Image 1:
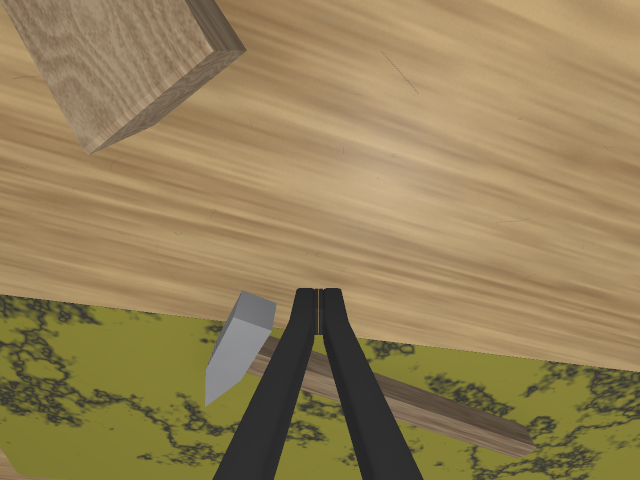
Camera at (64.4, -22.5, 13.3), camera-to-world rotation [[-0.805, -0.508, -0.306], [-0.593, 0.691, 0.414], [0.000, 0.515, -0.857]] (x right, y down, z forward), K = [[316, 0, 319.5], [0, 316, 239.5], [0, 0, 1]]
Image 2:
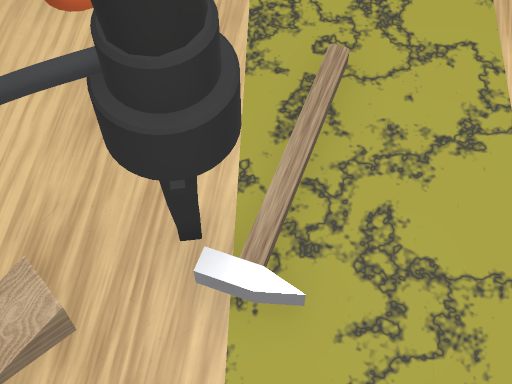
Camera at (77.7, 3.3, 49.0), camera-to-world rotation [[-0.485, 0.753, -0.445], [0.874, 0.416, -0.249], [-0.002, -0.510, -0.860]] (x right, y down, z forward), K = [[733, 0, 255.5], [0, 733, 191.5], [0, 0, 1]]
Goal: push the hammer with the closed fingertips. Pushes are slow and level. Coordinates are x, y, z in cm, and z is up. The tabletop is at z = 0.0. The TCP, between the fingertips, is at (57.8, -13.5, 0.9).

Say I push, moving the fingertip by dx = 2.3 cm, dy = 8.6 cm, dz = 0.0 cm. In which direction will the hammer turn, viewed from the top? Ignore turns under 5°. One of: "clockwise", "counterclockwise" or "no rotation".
counterclockwise
